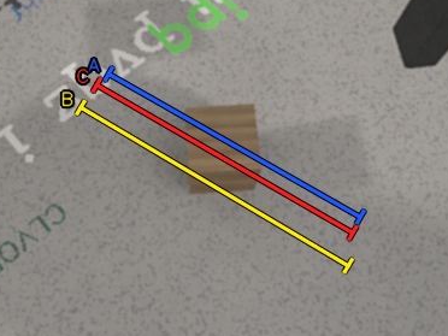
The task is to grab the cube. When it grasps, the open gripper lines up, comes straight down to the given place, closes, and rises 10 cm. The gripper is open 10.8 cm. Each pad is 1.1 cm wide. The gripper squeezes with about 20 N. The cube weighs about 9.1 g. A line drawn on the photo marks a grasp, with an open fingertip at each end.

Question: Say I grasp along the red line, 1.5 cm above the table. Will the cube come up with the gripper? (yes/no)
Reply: yes
